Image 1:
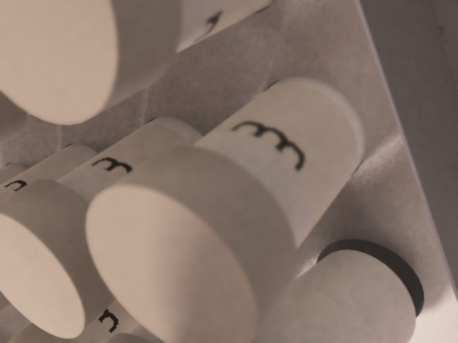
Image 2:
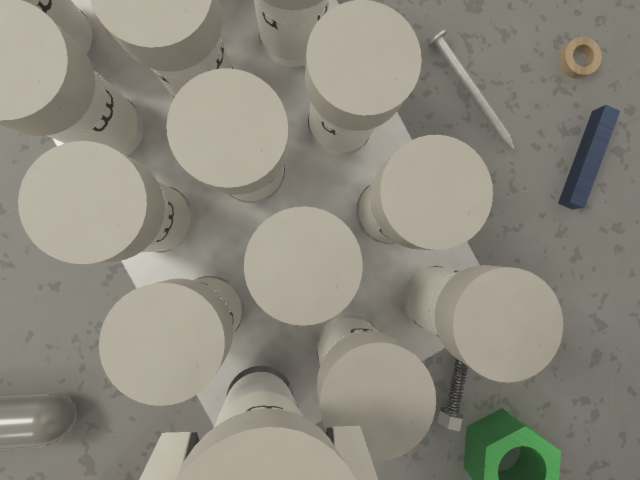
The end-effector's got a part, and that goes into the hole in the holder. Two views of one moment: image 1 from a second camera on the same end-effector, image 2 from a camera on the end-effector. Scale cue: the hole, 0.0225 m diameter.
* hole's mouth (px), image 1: (367, 284)
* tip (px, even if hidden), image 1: (364, 298)
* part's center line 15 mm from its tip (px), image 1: (321, 338)
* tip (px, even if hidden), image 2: (259, 407)
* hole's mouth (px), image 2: (259, 399)
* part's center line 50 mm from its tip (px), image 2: (260, 463)
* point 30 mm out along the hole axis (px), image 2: (248, 449)
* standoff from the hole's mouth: 4.0 mm
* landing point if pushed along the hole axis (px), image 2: (260, 401)
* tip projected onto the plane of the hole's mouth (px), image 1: (371, 286)

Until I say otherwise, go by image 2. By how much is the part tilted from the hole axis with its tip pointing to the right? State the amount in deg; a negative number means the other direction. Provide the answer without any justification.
-3

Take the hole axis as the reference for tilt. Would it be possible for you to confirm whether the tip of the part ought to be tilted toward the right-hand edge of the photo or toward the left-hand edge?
It ought to be tilted toward the right-hand edge.

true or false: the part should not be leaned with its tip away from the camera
true

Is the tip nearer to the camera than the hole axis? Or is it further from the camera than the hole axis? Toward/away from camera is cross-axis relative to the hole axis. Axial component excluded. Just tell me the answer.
further

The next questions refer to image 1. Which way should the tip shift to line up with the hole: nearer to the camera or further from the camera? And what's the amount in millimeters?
further, 0.2 mm

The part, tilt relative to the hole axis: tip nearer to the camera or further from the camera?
further

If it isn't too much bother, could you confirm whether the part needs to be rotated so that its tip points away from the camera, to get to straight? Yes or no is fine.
No
